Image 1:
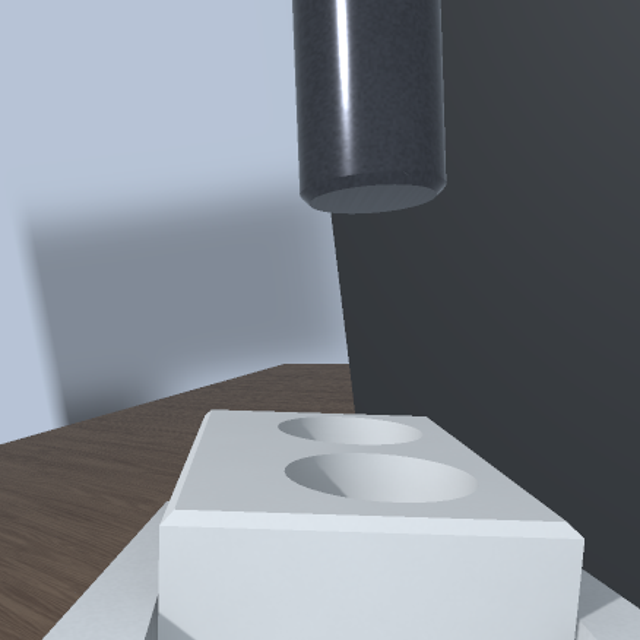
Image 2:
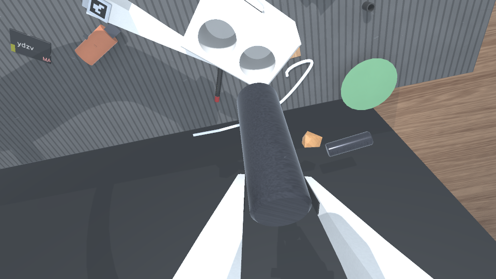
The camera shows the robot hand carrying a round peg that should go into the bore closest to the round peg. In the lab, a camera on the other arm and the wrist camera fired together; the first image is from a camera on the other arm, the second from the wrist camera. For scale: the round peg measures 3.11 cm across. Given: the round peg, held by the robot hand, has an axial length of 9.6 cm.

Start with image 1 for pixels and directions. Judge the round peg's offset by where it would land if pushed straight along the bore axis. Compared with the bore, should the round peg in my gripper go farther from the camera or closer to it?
It should go closer to the camera.
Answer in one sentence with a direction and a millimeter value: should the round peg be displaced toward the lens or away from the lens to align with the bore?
It should be displaced 1.5 mm toward the lens.
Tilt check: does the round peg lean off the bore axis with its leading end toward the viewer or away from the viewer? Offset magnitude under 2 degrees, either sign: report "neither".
Toward
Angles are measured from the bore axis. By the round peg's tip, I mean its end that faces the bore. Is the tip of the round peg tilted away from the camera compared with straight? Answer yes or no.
no
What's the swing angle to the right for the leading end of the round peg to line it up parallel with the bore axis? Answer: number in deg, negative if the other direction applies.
-5
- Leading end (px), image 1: x=372, y=200
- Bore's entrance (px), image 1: x=349, y=429
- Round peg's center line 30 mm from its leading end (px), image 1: x=367, y=58
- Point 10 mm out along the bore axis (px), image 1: x=351, y=384
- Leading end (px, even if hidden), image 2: x=256, y=99
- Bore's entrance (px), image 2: x=257, y=63
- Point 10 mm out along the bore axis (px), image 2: x=257, y=68
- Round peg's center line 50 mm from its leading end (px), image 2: x=267, y=146
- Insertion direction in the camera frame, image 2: [0.02, -0.71, 0.71]
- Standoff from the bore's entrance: 50.0 mm
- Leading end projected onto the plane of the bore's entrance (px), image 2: x=256, y=65
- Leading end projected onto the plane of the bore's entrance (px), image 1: x=359, y=428
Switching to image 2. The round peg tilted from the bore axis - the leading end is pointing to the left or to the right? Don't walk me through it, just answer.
Left
